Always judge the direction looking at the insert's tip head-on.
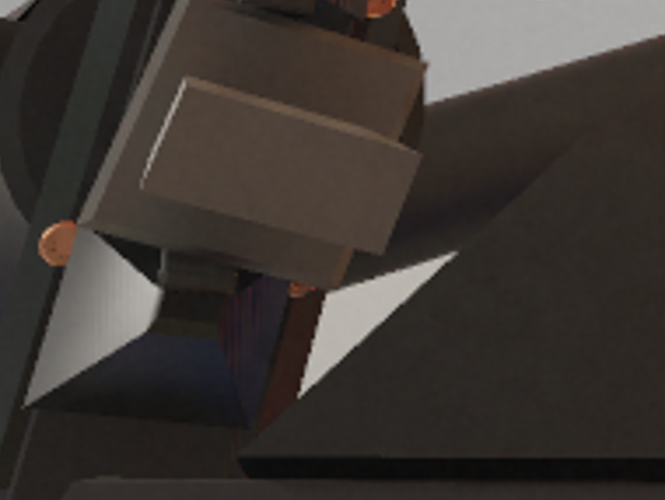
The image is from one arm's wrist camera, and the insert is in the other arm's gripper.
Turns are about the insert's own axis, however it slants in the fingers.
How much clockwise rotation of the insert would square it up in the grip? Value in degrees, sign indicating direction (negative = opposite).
-7
